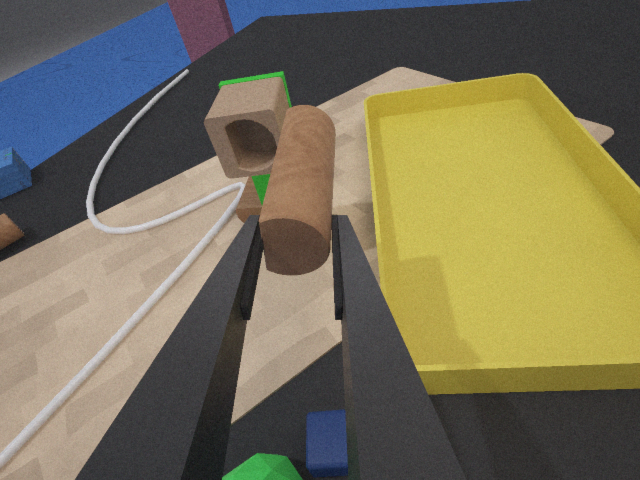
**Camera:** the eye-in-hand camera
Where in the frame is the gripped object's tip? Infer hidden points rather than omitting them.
(305, 133)

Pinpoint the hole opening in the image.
(248, 146)

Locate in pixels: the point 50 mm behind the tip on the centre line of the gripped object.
(292, 216)

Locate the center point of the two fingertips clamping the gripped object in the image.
(299, 220)

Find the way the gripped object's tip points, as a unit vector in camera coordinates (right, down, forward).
[0.05, -0.71, 0.71]

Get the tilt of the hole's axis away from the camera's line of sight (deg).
34°

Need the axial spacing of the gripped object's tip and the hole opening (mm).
16.3 mm

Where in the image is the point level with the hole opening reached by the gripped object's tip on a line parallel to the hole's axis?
(307, 113)

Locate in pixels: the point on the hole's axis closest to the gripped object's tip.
(242, 167)

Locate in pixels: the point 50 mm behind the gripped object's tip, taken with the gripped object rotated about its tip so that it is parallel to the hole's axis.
(295, 217)

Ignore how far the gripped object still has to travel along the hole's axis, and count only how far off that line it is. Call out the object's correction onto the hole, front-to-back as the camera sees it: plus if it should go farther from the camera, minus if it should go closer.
+23.6 mm

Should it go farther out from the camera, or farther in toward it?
Farther out from the camera, 23.6 mm.

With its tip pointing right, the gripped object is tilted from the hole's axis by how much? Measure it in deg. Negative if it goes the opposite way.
1

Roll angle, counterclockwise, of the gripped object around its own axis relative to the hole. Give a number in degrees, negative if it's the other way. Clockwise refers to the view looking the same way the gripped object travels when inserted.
-9

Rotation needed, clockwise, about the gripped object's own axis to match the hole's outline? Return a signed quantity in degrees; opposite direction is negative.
-9
